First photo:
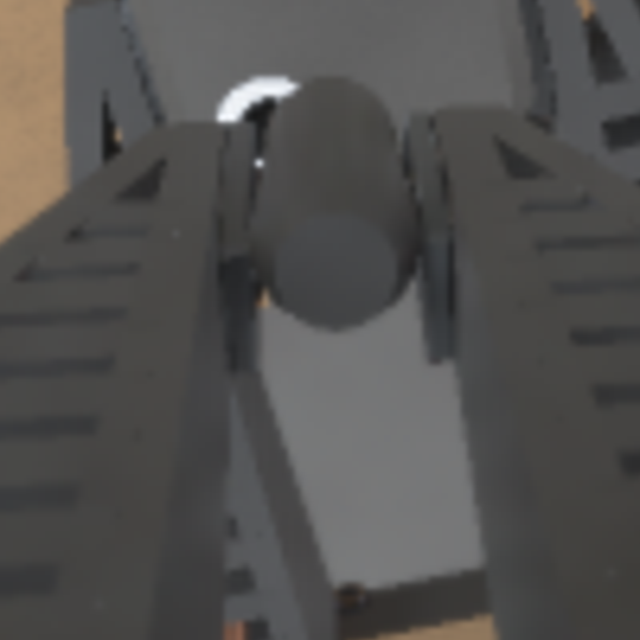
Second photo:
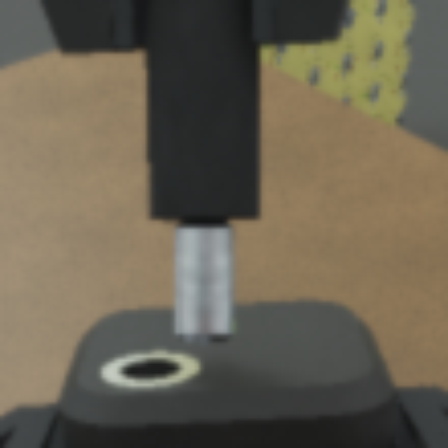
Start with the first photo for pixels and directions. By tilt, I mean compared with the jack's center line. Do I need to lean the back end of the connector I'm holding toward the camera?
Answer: No.
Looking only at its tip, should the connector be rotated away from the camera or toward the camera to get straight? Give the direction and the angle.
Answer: Toward the camera, 14.3°
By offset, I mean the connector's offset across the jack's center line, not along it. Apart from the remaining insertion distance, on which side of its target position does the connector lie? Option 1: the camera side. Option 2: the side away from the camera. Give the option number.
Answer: 1
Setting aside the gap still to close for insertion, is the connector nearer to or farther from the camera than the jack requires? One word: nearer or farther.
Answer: nearer
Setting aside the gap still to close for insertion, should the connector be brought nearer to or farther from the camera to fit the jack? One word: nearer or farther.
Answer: farther
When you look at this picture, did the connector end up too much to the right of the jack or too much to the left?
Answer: right
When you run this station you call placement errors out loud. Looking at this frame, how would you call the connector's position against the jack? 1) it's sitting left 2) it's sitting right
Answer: 2
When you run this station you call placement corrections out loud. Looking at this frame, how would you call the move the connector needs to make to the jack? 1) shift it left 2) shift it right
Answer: 1
